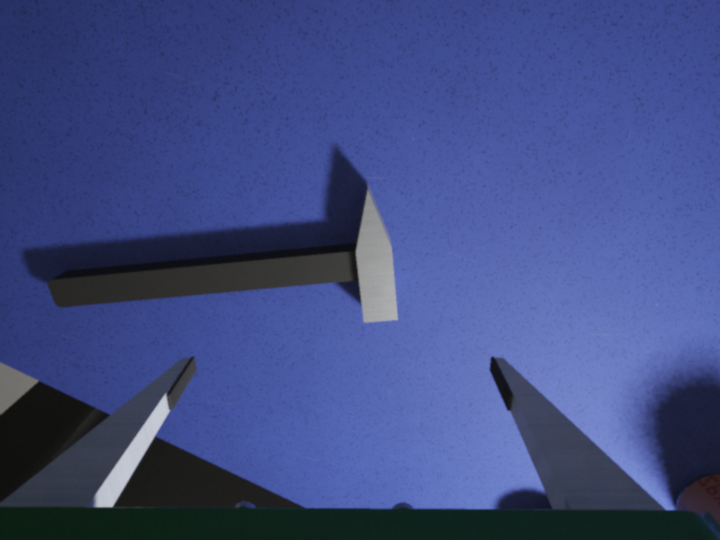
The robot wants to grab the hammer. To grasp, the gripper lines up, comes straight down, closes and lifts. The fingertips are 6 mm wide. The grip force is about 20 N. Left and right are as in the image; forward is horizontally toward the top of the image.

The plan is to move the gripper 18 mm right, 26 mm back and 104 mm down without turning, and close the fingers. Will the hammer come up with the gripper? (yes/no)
yes
